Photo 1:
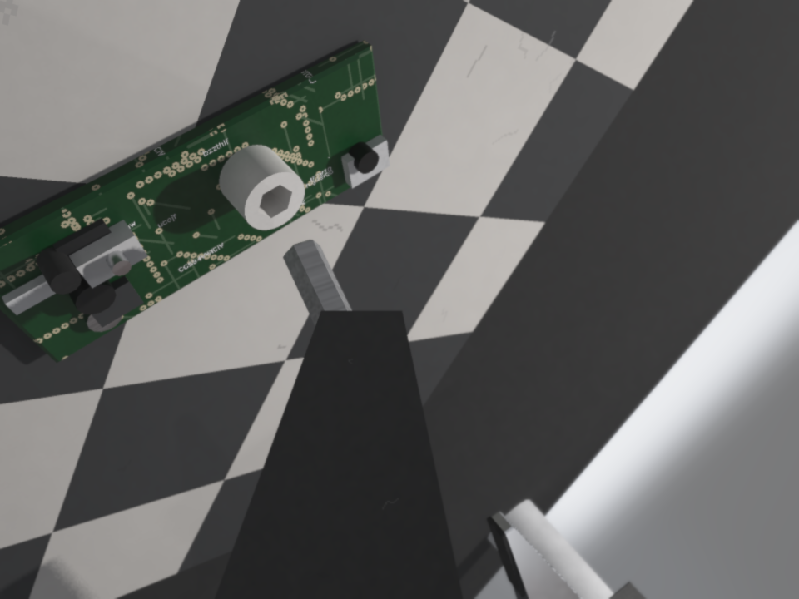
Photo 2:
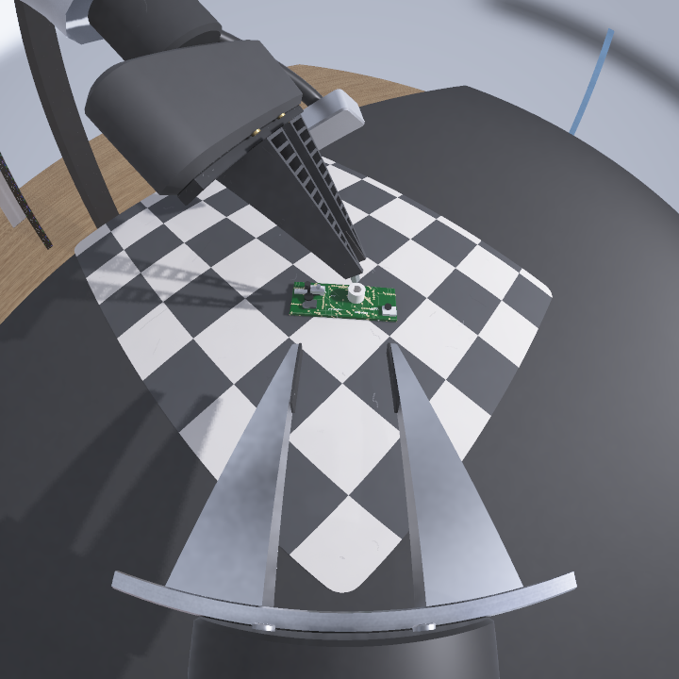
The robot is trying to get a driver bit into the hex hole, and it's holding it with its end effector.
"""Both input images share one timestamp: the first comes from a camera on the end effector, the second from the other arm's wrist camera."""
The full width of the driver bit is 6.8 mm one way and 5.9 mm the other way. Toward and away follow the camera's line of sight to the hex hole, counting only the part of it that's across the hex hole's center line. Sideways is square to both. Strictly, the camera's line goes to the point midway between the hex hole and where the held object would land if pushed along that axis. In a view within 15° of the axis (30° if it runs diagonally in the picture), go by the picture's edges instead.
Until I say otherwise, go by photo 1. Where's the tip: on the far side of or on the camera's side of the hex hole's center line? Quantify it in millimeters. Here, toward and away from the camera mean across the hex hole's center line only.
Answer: 0 mm

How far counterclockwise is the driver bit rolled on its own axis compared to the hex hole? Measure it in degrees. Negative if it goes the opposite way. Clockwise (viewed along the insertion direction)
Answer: -10

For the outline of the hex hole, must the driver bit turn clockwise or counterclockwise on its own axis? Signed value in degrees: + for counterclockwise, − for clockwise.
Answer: 10

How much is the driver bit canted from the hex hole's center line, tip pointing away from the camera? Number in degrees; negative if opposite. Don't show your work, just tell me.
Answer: -12

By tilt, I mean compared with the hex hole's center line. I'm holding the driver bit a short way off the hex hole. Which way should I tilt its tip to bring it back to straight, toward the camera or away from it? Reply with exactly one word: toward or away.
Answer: away

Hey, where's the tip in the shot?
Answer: (300, 249)

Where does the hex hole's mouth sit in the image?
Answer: (275, 201)

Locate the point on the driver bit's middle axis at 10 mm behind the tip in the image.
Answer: (324, 299)

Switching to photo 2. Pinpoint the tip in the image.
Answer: (355, 279)

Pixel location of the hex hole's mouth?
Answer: (356, 289)

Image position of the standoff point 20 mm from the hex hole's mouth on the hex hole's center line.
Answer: (359, 269)

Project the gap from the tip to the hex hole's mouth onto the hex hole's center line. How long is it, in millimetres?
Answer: 11 mm

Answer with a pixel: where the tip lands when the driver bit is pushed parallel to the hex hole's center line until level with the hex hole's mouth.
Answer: (353, 290)

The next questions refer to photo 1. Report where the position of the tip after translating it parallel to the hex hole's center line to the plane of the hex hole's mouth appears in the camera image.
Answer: (266, 211)

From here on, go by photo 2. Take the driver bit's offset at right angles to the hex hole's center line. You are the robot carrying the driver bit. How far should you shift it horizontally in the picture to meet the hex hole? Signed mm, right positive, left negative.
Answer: +2 mm

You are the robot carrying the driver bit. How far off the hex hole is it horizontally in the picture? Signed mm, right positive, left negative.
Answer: -2 mm
